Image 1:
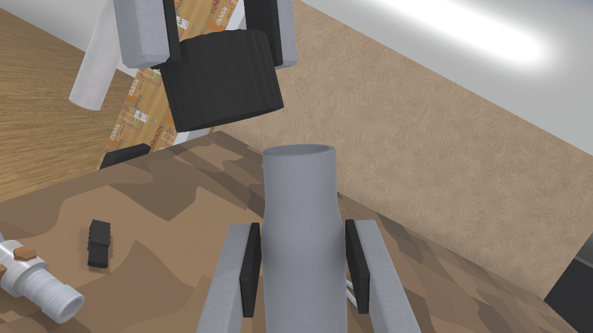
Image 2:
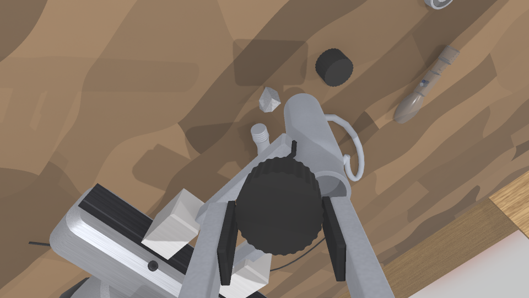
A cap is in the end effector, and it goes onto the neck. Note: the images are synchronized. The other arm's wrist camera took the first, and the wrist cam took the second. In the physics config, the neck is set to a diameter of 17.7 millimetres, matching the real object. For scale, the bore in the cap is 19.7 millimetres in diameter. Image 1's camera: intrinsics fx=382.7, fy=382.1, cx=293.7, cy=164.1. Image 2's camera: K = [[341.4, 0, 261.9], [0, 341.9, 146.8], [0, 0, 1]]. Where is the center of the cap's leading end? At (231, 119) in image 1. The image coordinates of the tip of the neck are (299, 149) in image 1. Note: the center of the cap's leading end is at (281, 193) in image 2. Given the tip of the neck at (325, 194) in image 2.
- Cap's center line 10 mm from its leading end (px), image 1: (219, 75)
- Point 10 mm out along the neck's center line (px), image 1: (297, 107)
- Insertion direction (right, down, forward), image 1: [0.04, 0.98, 0.19]
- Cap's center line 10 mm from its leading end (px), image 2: (279, 206)
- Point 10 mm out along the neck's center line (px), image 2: (329, 211)
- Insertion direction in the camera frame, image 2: [0.02, -0.41, 0.91]
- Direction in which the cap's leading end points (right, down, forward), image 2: [0.10, -0.22, 0.97]
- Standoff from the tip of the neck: 8.1 mm
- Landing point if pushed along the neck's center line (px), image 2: (280, 180)
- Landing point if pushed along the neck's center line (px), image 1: (234, 156)

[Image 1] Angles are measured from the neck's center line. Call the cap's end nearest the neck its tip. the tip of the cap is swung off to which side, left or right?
right

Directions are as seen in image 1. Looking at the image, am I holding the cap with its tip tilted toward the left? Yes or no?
No

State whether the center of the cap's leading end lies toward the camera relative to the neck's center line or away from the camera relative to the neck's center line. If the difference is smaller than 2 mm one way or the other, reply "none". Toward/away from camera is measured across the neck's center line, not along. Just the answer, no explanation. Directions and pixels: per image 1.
Toward

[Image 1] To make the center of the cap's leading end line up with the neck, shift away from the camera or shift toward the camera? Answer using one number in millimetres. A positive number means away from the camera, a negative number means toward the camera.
5.2

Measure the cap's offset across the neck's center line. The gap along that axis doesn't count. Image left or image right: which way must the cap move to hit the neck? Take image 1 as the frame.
Image right

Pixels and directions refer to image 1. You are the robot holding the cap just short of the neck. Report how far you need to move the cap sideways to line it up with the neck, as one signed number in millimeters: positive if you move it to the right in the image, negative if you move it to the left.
+15.1 mm

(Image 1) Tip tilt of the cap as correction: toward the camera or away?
As correction, the tip should be tilted 6° away from the camera.

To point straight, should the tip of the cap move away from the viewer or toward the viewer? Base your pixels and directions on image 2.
toward

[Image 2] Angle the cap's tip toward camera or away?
toward
